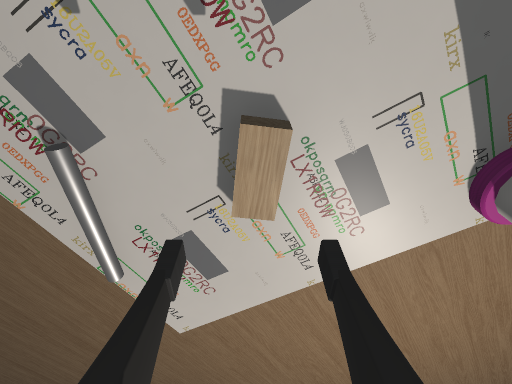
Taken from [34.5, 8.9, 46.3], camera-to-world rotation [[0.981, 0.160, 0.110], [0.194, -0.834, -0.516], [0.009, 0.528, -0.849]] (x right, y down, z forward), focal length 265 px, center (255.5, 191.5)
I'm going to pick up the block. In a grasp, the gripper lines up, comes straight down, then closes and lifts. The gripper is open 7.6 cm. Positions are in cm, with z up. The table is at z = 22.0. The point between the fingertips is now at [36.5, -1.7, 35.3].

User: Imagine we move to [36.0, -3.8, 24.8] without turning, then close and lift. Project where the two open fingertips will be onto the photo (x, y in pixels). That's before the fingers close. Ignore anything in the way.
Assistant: [202, 186] and [283, 186]

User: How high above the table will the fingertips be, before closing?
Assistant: 2.8 cm

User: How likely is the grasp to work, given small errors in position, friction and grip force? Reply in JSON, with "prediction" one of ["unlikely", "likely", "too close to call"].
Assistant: {"prediction": "unlikely"}
